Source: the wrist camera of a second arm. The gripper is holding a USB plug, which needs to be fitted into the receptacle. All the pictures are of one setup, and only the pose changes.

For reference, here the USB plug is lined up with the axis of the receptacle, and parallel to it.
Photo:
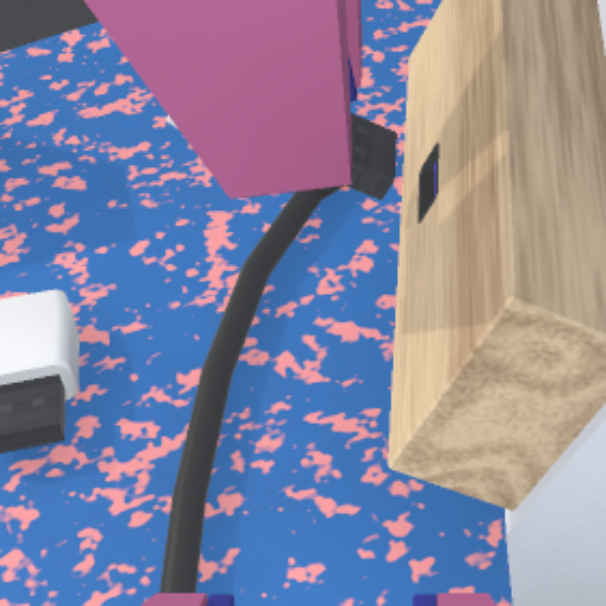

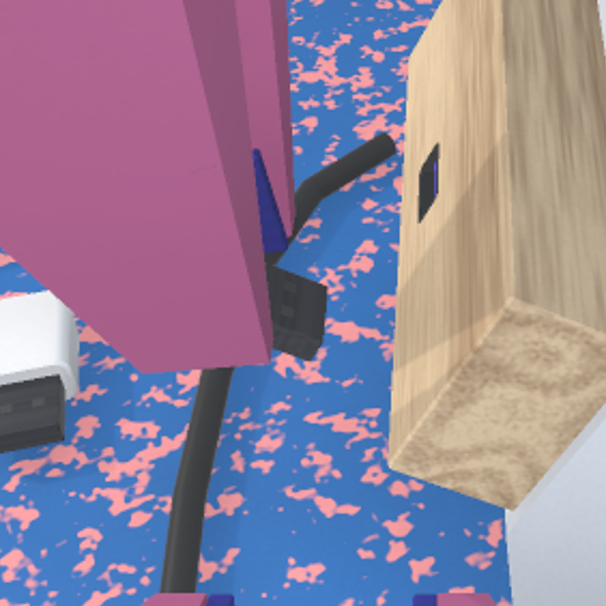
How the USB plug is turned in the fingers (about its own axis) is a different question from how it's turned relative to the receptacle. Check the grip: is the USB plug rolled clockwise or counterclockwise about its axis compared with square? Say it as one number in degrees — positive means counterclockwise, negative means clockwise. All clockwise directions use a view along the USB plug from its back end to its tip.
+5.5
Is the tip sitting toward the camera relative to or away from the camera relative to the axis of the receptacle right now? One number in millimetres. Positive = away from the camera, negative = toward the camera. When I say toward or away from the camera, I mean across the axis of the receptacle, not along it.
-9.8
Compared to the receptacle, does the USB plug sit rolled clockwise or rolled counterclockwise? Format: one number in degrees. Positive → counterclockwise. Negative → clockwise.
+1.8
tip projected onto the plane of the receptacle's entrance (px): (382, 347)
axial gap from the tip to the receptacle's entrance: 9.7 mm

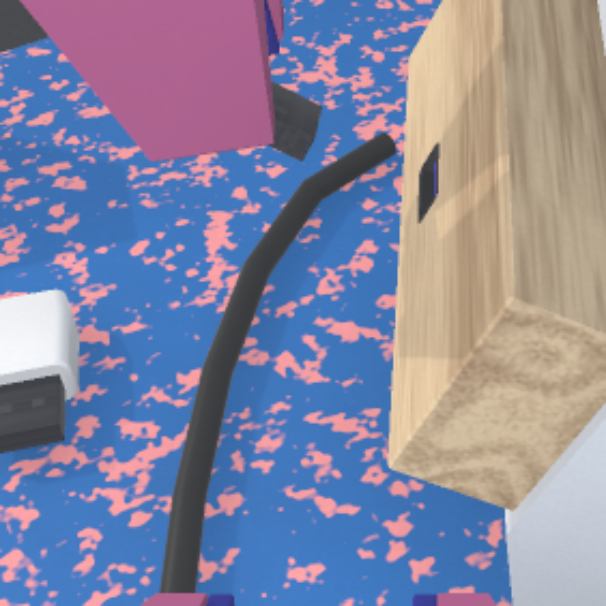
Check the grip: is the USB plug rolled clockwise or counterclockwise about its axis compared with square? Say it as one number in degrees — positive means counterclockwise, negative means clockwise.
+11.0
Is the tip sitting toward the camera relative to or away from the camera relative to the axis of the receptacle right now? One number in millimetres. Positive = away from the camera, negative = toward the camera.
0.0
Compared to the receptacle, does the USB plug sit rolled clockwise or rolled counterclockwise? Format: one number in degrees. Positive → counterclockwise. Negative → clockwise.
+11.1
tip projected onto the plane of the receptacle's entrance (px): (428, 182)
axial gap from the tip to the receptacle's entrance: 18.9 mm

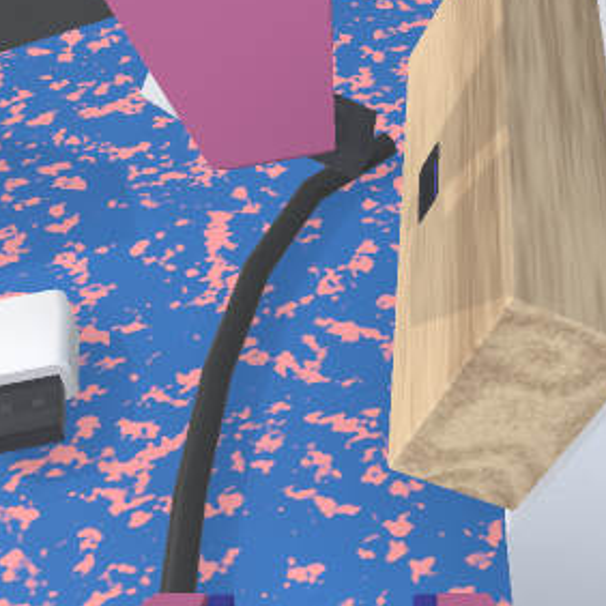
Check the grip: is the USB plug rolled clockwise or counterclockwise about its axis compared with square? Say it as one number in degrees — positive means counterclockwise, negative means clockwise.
-7.1
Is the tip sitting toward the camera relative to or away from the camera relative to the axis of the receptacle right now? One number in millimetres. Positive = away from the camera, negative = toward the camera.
-1.0
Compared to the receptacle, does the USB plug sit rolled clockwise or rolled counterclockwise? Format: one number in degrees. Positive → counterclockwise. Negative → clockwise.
-0.7
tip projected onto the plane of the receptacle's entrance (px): (434, 173)
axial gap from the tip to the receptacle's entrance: 10.9 mm
